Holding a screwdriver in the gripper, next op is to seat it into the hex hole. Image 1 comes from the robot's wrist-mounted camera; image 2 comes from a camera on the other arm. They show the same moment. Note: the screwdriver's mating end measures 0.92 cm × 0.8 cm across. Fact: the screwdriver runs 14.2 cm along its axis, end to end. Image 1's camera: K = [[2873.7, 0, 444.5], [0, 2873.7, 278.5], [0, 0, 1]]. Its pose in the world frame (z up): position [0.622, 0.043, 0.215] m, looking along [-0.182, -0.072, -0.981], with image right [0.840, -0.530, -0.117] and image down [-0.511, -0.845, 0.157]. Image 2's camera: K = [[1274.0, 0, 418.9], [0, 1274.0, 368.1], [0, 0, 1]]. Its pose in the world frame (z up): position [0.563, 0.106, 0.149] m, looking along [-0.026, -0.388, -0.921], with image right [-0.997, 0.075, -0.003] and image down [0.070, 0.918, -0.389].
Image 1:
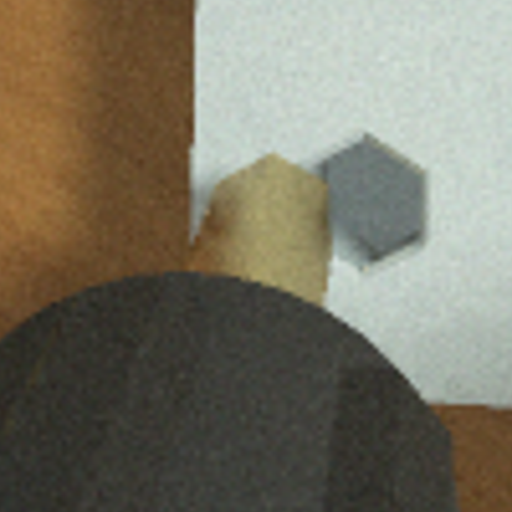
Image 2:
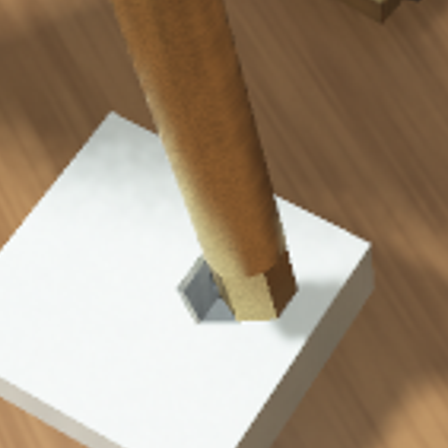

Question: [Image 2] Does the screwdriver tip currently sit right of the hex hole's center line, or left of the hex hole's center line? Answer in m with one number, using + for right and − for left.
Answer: 0.0040
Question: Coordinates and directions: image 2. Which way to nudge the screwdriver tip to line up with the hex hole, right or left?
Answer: left
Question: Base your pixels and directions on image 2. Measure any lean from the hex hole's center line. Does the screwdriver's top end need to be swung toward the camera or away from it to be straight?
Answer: The top end needs to be swung toward the camera.
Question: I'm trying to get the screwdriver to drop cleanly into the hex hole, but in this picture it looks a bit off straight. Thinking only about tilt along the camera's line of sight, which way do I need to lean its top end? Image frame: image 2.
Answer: Toward the camera
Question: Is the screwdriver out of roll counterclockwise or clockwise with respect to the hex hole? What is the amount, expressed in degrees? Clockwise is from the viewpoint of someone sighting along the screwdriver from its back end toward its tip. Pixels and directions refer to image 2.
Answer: counterclockwise, 2°
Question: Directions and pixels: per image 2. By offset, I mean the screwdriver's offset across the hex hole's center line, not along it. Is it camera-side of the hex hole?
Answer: Yes.
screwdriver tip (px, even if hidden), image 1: (273, 213)
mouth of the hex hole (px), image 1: (360, 206)
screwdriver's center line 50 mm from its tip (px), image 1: (219, 417)
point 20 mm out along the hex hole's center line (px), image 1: (315, 247)
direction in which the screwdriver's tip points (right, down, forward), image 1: [0.00, -0.24, 0.97]
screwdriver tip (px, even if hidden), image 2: (259, 294)
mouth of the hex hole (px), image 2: (222, 288)
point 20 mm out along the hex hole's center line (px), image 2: (194, 203)
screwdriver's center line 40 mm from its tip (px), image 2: (181, 45)
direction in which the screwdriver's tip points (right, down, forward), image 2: [0.07, 0.50, 0.86]
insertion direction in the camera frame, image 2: [0.00, 0.39, 0.92]
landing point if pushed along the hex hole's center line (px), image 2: (263, 308)
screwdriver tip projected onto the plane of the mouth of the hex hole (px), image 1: (282, 206)
